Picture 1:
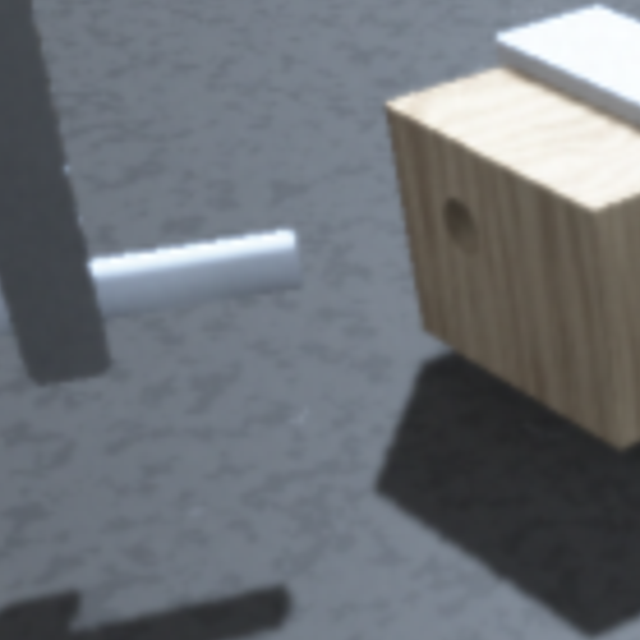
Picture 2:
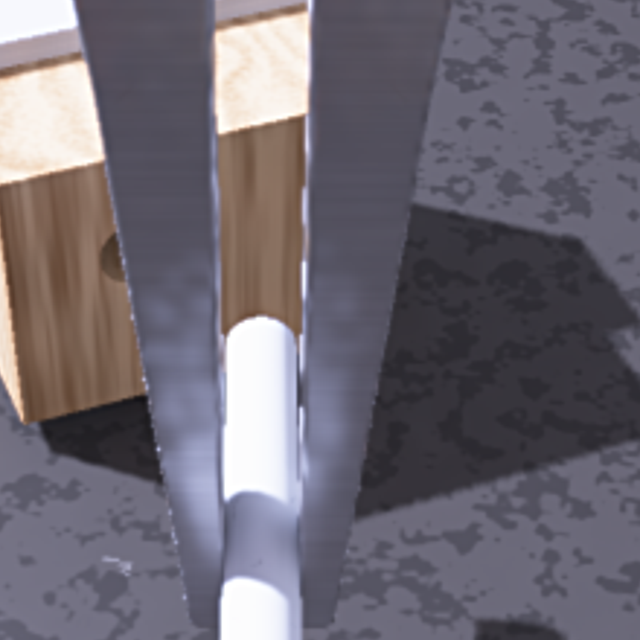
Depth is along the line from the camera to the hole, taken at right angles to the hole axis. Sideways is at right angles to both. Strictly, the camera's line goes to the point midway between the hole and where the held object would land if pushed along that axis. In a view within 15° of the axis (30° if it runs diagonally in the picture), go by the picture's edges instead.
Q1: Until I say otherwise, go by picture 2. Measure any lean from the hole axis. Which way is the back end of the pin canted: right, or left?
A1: It's canted left.

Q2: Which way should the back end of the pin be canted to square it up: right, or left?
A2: It should be canted right.

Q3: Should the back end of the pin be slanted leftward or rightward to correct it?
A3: It should be slanted rightward.

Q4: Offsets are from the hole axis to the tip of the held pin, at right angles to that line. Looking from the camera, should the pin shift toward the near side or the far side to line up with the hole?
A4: Far side

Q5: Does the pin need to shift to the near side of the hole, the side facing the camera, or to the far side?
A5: far

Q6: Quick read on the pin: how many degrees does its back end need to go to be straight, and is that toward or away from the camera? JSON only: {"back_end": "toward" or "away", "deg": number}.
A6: {"back_end": "away", "deg": 8.8}

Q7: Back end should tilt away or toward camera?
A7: away

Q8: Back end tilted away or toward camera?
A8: toward

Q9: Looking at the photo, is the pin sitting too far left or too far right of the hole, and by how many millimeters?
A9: Too far right, 5 mm

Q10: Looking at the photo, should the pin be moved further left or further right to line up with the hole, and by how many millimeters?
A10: Further left, 5 mm
